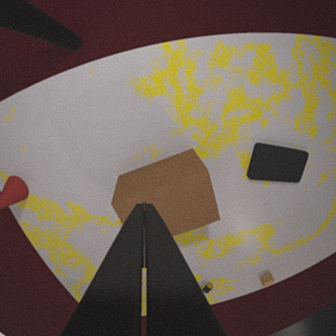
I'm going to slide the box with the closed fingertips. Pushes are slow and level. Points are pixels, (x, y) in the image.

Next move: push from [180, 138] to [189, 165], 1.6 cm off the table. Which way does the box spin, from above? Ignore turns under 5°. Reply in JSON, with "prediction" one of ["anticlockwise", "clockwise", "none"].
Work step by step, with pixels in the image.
In the image, it goes mostly down.
The center of mass is at [166, 196]. Projected to the push's height, it's at [164, 188].
The push's line passes right of the center of mass.
Pushing down, right of the center of mass, turns it clockwise.
Answer: {"prediction": "clockwise"}
